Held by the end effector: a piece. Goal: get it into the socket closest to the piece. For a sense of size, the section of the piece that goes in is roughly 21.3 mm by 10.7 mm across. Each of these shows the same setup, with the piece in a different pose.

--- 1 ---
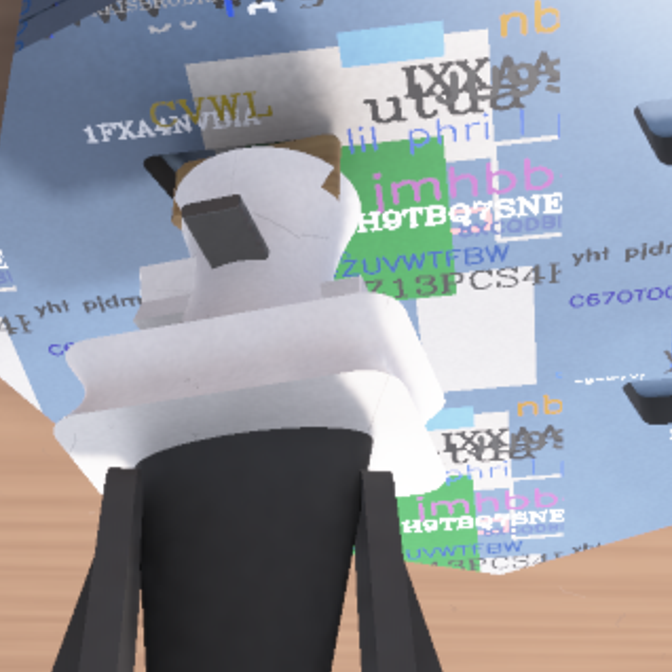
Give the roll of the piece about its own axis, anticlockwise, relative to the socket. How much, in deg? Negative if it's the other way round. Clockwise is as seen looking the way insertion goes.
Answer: 11
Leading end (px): (269, 175)
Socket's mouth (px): (235, 179)
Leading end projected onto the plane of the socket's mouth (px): (269, 170)
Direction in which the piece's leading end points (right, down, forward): [0.06, -0.78, 0.62]

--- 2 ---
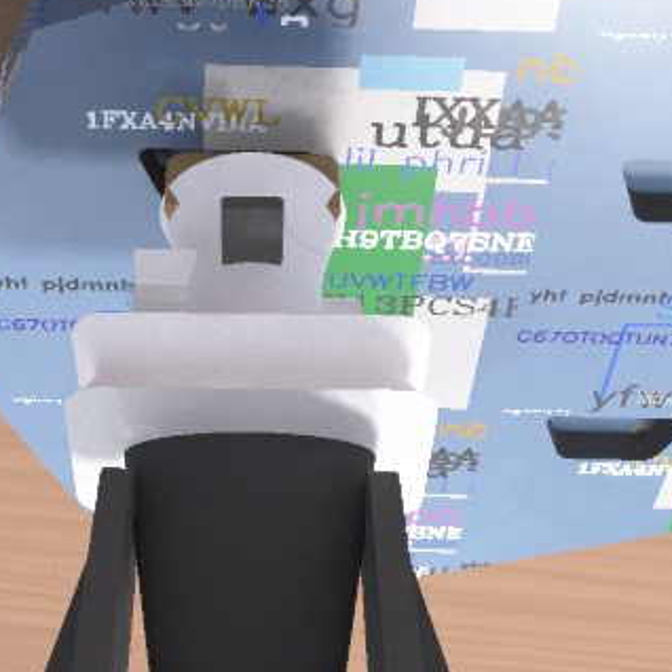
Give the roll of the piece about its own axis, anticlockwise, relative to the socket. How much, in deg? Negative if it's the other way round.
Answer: 1
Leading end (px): (252, 182)
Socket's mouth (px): (226, 182)
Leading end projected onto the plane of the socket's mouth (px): (252, 181)
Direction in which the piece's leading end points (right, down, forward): [0.02, -0.76, 0.65]

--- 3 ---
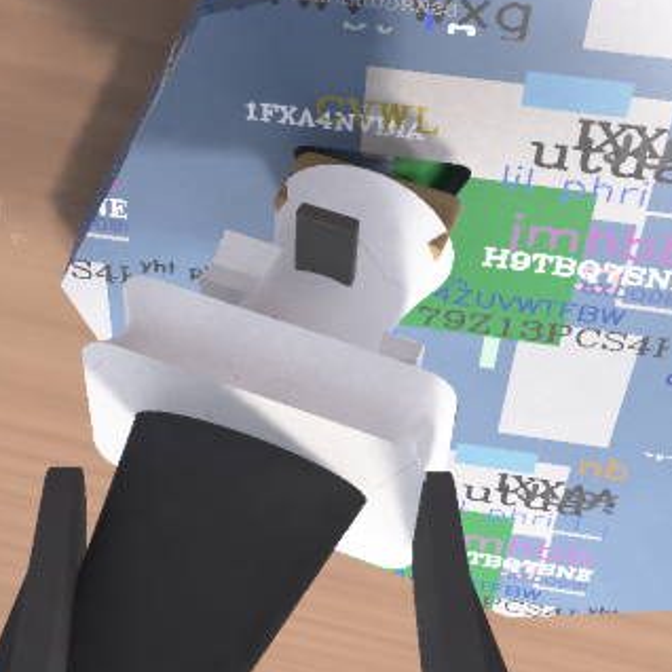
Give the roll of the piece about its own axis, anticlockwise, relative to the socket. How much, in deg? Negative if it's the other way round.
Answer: 0
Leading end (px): (379, 201)
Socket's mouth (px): (379, 187)
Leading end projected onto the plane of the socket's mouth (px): (381, 187)
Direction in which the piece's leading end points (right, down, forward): [0.40, -0.71, 0.58]

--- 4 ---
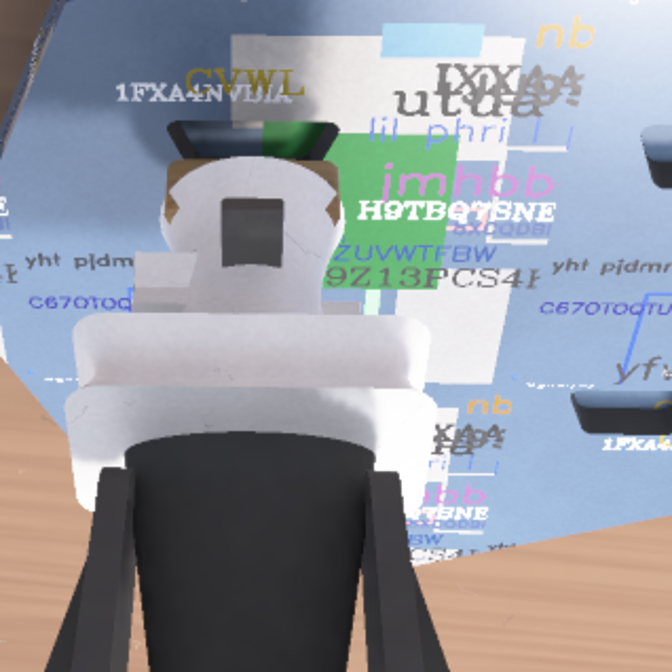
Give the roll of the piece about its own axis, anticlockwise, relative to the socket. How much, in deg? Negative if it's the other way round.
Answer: 0
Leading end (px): (252, 188)
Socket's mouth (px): (253, 153)
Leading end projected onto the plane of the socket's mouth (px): (253, 153)
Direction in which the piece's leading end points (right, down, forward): [0.02, -0.75, 0.67]

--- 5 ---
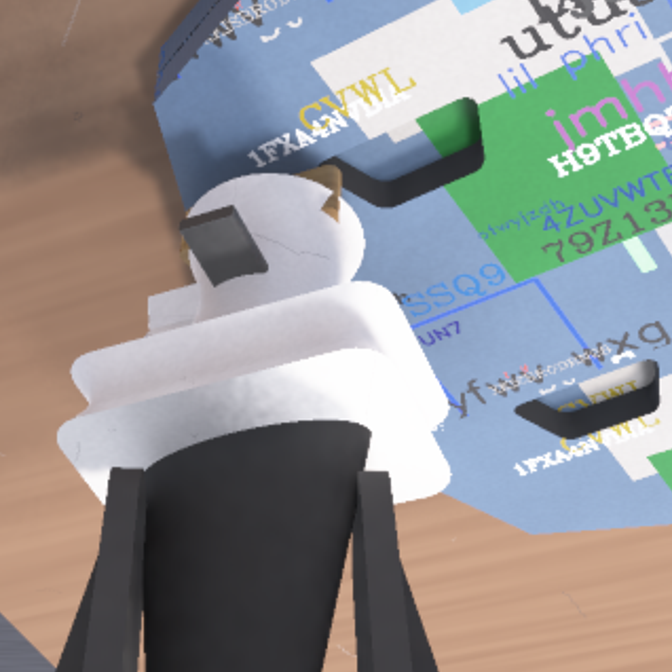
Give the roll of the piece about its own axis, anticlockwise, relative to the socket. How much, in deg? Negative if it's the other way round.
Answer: -9
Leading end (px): (275, 213)
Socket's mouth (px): (412, 160)
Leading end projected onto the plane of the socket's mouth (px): (275, 210)
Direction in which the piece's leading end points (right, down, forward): [0.08, -0.68, 0.73]
